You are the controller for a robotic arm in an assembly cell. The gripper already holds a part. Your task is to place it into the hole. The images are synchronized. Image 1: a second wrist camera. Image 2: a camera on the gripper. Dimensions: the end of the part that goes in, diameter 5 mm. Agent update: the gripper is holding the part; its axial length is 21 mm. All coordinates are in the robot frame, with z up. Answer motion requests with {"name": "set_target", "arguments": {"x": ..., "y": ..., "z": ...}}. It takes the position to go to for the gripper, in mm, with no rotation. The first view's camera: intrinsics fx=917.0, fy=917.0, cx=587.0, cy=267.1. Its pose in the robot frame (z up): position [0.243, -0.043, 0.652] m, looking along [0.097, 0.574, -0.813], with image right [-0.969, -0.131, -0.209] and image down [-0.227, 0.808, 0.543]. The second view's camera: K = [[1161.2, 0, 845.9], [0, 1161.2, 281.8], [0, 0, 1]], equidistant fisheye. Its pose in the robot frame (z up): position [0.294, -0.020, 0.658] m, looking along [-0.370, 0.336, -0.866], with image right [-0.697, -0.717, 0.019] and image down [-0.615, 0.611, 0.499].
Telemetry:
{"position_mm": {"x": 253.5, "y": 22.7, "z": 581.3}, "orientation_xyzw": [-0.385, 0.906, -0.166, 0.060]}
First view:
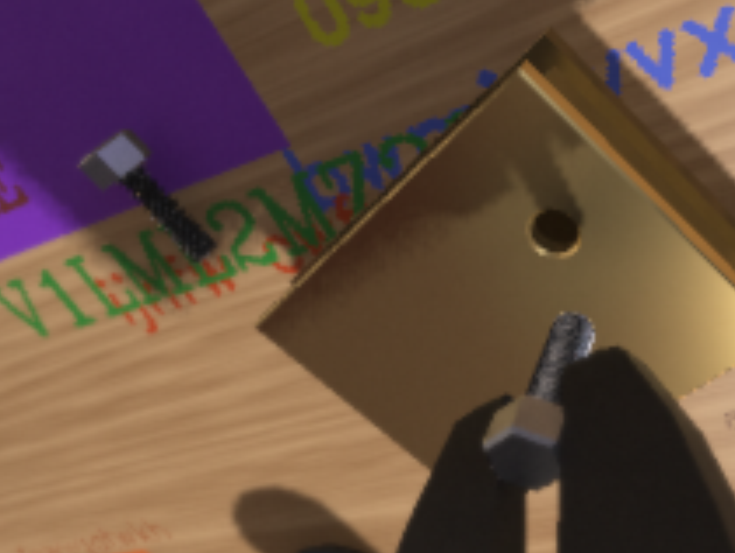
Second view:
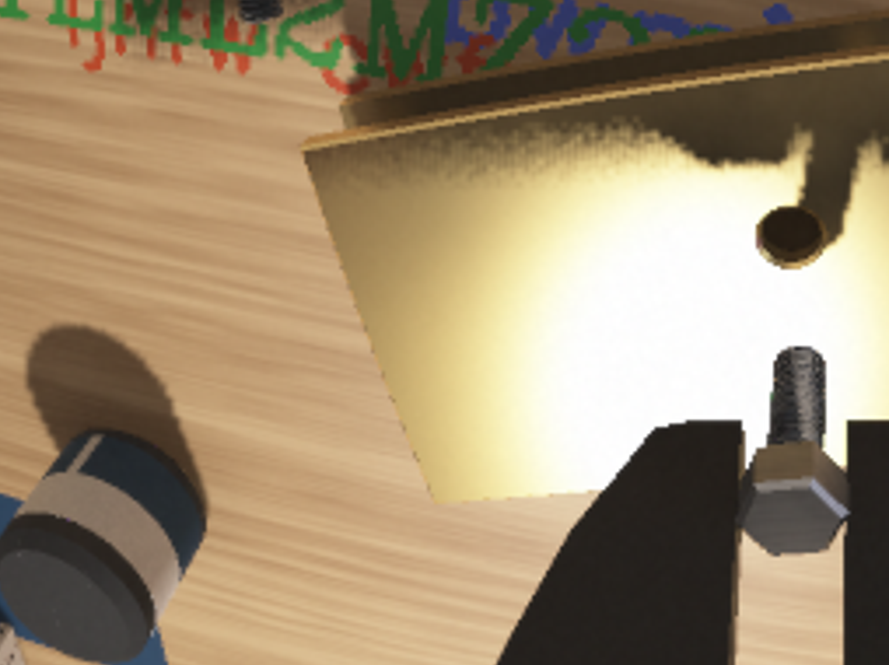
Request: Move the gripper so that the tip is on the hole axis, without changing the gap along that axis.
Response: {"name": "set_target", "arguments": {"x": 259.3, "y": 18.3, "z": 581.3}}
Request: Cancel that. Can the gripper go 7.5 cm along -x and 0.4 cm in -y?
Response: {"name": "set_target", "arguments": {"x": 178.5, "y": 18.7, "z": 581.3}}
